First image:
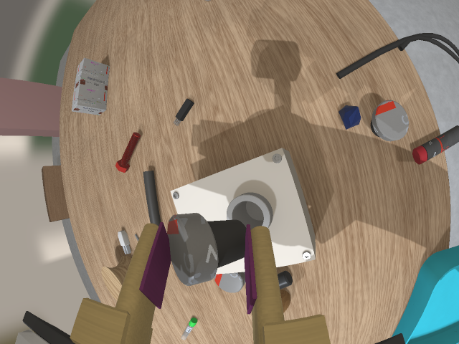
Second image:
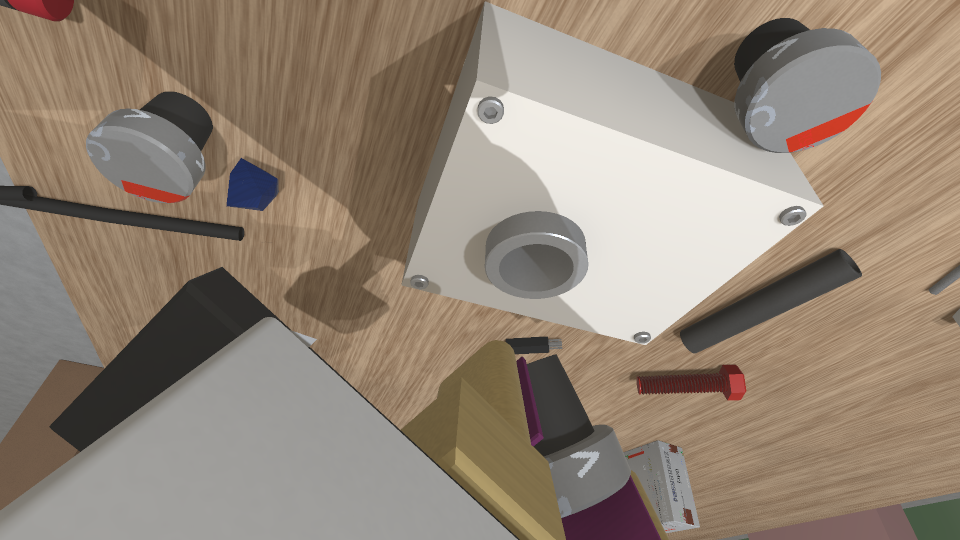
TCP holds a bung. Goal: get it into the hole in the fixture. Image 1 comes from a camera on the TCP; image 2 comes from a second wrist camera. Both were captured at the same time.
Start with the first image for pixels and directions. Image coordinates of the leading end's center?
(237, 239)

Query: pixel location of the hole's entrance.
(247, 217)

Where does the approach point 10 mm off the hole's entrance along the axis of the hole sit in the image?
(242, 221)

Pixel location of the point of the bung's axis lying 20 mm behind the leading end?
(200, 247)

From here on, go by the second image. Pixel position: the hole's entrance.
(536, 269)

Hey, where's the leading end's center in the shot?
(519, 368)

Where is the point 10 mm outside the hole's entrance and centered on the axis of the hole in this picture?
(537, 295)

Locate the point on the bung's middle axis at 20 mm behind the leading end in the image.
(551, 449)

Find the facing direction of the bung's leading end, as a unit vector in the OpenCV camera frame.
[-0.35, -0.90, 0.26]

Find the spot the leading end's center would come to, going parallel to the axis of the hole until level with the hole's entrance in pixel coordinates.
(518, 258)

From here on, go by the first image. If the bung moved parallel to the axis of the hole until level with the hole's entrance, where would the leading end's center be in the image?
(257, 218)

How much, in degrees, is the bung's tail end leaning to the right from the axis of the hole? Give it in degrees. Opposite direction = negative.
-32.4

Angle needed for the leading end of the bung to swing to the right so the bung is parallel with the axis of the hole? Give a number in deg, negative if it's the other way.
-32.4

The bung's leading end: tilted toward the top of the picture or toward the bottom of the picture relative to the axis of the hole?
Down

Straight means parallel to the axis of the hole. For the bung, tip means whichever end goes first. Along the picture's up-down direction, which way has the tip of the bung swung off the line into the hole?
Downward

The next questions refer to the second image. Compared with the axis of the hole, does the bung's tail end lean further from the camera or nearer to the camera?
Further

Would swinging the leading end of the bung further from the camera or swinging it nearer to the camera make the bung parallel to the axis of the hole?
Further

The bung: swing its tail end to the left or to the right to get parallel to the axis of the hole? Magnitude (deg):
Left, 20.5°

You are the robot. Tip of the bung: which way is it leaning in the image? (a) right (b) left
b

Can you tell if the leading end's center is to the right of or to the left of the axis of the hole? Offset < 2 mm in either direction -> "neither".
Left

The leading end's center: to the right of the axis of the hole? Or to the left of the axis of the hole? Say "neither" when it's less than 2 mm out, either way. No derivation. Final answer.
Left
